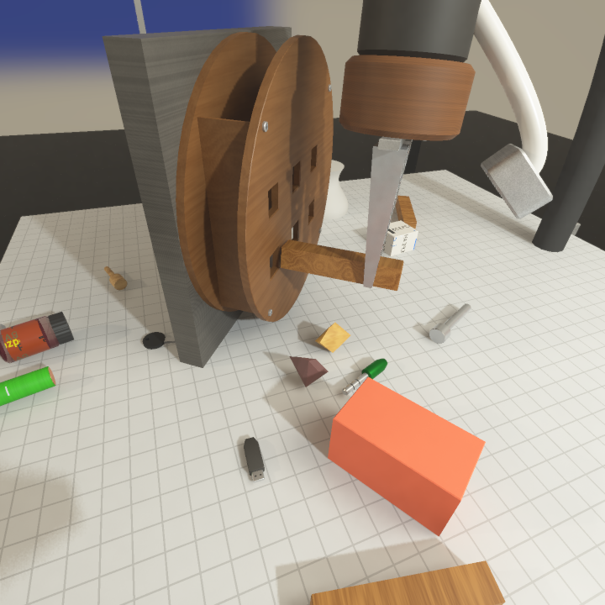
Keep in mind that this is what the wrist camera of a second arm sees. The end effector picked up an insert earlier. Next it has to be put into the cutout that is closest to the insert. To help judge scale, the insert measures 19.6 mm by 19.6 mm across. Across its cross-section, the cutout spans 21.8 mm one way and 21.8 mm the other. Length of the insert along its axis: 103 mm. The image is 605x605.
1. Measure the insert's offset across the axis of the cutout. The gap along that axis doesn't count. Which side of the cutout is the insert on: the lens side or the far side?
the far side
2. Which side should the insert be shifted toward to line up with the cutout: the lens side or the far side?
the lens side
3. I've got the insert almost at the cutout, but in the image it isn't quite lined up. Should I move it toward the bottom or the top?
bottom
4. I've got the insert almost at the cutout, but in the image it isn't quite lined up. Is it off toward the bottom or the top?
top
